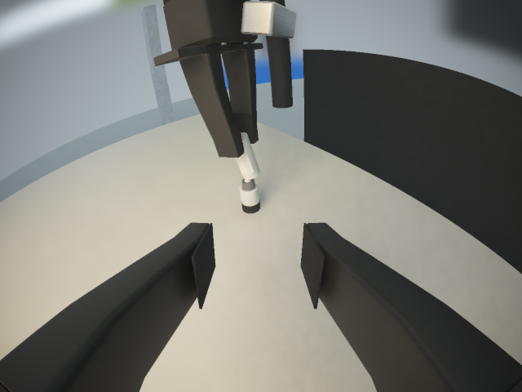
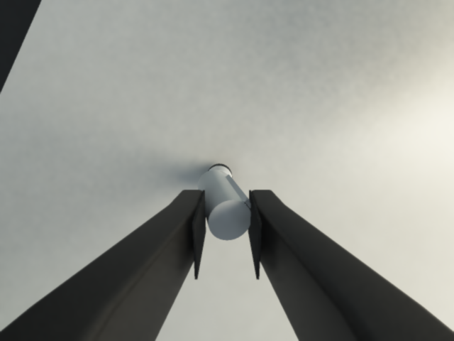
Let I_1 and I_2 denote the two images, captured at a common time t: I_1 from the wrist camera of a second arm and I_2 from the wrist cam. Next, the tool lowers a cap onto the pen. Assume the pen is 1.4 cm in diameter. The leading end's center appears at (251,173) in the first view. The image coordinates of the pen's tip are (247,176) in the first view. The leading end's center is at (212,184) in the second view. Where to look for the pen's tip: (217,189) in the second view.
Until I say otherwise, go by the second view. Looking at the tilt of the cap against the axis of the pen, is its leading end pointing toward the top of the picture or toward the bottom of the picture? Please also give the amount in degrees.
6 deg up

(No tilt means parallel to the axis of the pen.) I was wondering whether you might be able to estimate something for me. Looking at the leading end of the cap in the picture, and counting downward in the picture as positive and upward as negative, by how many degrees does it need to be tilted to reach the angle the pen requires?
+6°

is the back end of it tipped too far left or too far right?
right

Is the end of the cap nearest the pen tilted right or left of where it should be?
left

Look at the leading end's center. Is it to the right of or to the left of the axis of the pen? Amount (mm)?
2.5 mm left

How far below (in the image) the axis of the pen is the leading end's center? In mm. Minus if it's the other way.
-3.4

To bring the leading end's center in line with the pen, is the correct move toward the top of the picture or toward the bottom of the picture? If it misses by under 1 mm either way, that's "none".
Down
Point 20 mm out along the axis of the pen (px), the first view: (245,158)
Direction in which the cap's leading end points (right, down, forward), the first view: [0.27, 0.66, 0.70]
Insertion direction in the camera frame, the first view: [0.08, 0.79, 0.60]
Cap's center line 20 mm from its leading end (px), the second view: (219,198)
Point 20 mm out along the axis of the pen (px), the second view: (215,199)
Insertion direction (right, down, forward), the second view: [0.00, -0.18, 0.98]
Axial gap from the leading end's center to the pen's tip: 2.4 mm
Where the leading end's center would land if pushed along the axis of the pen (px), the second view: (213,183)
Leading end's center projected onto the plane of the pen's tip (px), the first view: (251,175)
